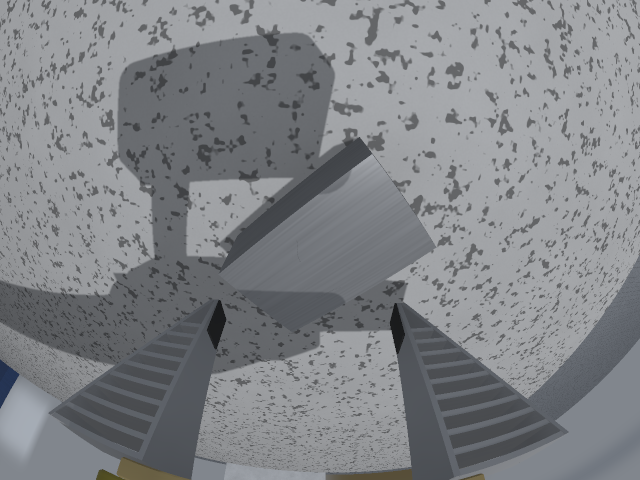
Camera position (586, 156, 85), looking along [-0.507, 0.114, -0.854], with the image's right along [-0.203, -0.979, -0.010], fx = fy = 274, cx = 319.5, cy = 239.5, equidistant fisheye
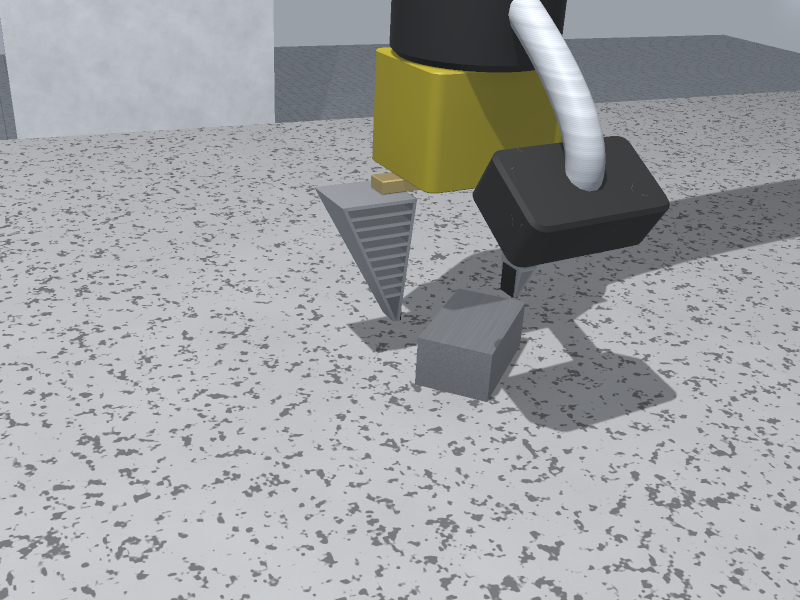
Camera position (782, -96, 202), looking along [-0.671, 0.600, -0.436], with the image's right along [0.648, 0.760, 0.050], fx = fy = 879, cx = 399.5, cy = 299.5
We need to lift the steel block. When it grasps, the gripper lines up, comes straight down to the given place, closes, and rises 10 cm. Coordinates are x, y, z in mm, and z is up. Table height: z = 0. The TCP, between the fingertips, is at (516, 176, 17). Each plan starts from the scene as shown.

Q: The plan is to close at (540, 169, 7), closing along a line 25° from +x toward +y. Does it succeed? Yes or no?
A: Yes

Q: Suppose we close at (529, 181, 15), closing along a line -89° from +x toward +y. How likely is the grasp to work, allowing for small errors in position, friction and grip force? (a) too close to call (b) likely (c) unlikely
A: c

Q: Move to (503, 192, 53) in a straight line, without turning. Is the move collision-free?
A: Yes

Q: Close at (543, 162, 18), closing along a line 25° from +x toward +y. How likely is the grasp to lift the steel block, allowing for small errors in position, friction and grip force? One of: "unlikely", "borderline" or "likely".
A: likely

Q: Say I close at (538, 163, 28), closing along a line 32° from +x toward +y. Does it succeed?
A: No.

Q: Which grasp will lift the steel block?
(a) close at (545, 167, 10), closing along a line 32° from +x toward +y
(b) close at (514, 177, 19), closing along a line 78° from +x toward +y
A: (a)

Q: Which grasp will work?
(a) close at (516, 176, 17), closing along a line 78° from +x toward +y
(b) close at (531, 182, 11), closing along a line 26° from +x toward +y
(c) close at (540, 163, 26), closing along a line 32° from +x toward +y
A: (b)

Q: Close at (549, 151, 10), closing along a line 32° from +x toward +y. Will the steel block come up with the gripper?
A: Yes.

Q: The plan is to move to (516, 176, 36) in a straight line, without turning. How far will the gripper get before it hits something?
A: All the way

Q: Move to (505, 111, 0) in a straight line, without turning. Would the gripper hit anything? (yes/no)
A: yes

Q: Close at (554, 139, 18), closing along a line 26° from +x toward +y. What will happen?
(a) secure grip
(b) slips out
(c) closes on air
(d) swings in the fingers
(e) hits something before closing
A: a

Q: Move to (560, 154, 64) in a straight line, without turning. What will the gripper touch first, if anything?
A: Nothing
